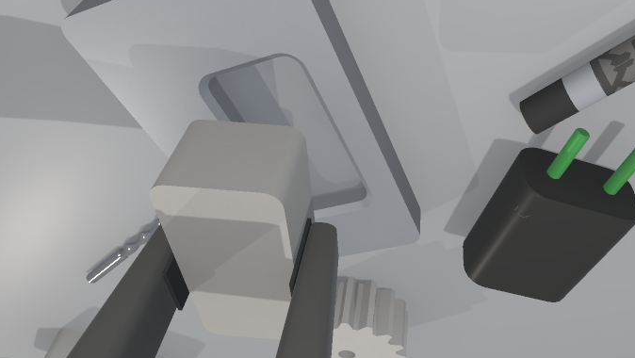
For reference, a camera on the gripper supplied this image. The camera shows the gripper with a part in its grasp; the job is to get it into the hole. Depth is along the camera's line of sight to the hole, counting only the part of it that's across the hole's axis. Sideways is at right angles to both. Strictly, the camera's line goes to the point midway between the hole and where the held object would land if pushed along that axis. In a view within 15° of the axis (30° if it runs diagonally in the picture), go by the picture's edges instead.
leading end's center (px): (262, 208)
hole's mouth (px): (293, 149)
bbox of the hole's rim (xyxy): [199, 56, 370, 218]
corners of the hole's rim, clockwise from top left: (199, 84), (292, 56), (370, 203), (294, 218)
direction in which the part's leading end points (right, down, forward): [0.07, -0.72, 0.69]
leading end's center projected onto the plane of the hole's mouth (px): (282, 145)
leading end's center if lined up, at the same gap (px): (275, 212)
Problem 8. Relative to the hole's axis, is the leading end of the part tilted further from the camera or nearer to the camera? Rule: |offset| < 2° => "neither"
neither
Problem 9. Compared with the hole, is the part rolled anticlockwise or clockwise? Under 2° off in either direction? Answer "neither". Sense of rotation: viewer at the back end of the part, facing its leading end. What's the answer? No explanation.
clockwise
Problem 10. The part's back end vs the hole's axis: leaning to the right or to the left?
left
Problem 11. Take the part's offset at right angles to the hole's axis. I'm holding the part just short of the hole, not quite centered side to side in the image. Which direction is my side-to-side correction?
Rightward.
